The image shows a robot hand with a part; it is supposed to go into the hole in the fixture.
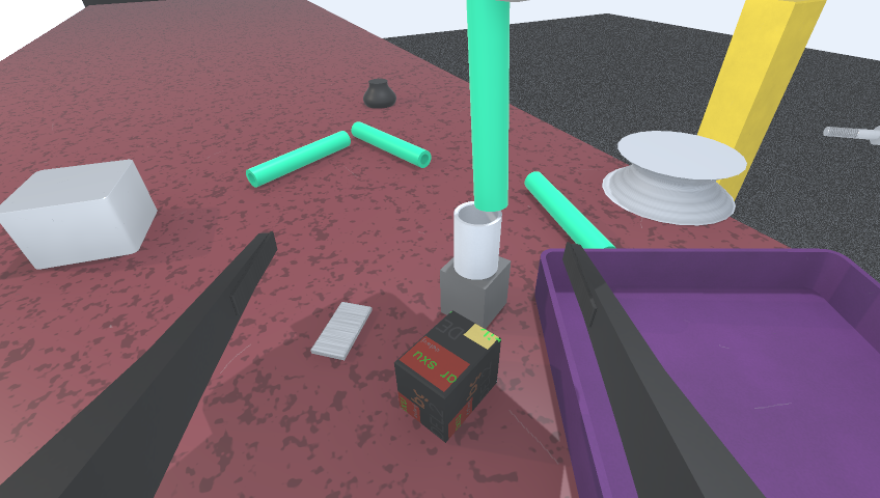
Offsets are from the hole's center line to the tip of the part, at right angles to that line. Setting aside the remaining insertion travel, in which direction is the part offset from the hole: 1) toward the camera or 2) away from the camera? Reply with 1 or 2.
2
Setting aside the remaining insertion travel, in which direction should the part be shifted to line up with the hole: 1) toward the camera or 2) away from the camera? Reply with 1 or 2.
1
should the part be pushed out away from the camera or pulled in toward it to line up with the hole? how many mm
pulled in toward the camera, 4.0 mm
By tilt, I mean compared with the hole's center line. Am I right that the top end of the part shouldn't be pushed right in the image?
No
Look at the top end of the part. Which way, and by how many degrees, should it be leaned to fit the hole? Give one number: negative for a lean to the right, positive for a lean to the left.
-4°
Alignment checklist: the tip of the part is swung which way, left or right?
right
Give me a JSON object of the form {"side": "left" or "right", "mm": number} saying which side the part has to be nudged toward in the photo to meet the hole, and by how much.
{"side": "left", "mm": 5.3}
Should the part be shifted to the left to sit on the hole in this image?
Yes
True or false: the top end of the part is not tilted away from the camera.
False
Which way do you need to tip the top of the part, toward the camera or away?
toward
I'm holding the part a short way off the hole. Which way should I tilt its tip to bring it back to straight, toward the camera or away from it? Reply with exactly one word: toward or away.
away
